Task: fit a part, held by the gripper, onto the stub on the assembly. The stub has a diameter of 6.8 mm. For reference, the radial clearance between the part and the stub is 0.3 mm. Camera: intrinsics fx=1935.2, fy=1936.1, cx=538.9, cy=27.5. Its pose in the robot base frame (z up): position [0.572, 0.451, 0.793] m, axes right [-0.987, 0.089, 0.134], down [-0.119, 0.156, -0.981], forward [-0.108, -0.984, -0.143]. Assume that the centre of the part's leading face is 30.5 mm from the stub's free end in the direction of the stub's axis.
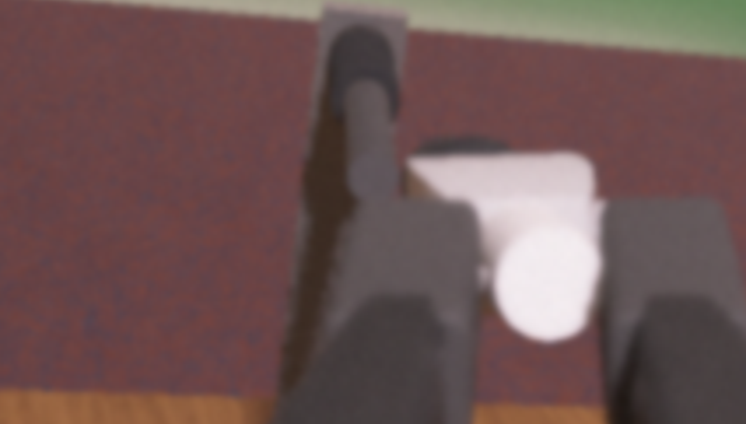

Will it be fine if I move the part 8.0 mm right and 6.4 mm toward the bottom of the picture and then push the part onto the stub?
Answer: No. That move goes the wrong way. Swing the part's tail end 3 degrees left and 7 degrees toward the bottom of the picture, pivoting on its leading end. Move the part 8.0 mm left and 6.4 mm toward the bottom of the picture. Then push it straight on.
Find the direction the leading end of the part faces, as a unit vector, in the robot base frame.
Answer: [0.05, -0.99, -0.13]
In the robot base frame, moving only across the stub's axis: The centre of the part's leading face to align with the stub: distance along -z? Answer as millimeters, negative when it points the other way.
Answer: 7.4
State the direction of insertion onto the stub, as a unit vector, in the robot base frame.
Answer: [0.02, -1.00, 0.00]
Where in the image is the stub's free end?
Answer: x=373, y=177
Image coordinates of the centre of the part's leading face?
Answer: x=448, y=183
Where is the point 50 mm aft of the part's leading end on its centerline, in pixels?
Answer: x=509, y=242
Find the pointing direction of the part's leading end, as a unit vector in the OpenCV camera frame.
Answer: [-0.16, -0.03, 0.99]
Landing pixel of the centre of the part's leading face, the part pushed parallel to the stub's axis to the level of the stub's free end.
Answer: x=433, y=128
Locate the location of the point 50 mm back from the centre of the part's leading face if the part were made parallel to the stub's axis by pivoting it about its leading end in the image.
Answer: x=482, y=313
